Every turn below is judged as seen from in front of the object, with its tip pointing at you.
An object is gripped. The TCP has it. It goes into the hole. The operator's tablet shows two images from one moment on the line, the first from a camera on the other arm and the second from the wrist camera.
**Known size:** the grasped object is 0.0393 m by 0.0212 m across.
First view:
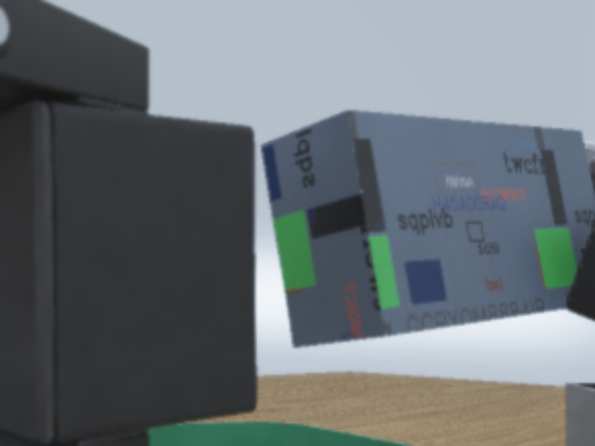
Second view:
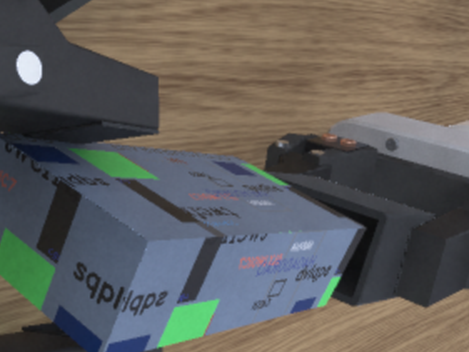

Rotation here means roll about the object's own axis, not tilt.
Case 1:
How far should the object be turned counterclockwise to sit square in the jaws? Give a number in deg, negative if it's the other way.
-29
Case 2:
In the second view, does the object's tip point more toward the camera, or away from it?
away
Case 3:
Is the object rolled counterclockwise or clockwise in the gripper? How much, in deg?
counterclockwise, 29°
